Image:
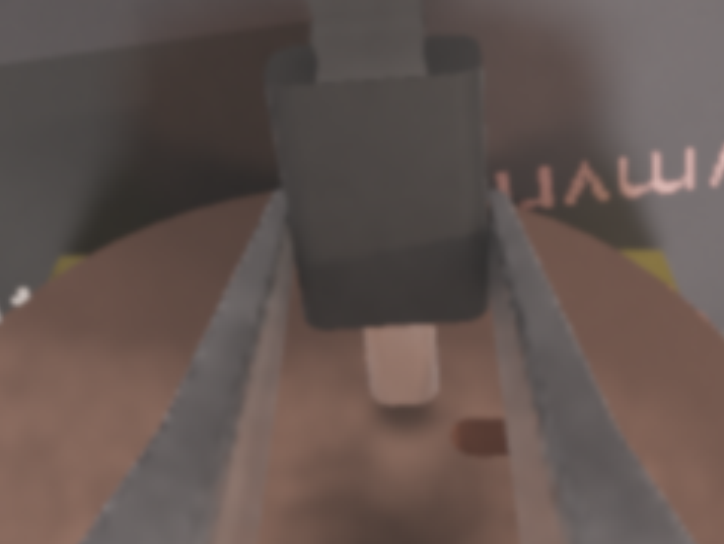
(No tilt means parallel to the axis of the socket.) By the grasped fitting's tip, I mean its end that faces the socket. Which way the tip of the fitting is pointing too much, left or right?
It points too much to the right.

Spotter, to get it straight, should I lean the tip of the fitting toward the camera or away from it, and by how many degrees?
Away from the camera, 2°

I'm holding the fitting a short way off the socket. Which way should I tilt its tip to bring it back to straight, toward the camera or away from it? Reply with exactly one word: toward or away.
away

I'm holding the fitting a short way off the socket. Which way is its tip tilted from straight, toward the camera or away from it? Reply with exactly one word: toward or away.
toward

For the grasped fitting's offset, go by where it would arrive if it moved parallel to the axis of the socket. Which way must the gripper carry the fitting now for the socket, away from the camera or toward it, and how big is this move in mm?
Toward the camera, 4.2 mm.

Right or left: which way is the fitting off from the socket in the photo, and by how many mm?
Left, 8.9 mm
